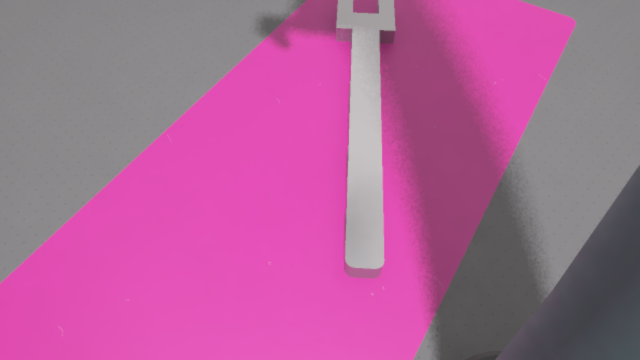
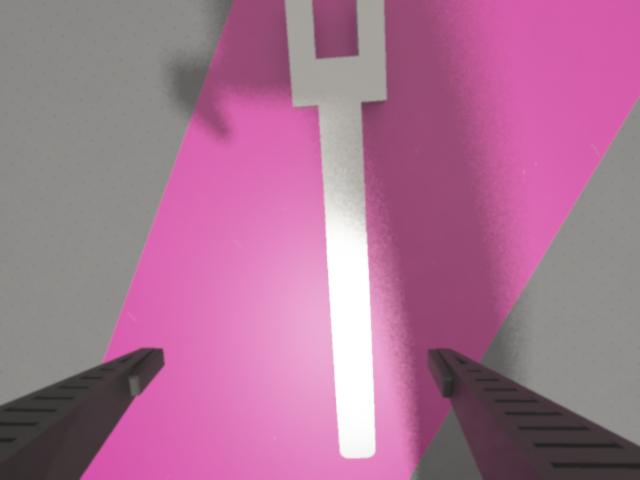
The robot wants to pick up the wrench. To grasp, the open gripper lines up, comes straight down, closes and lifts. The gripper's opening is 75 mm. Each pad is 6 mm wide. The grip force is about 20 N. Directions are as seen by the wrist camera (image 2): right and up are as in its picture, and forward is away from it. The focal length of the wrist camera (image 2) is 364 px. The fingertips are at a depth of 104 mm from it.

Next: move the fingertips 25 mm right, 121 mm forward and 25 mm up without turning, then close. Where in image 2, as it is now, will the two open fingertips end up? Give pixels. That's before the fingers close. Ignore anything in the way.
[288, 254] and [409, 253]

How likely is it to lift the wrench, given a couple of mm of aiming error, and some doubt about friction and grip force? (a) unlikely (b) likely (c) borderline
c
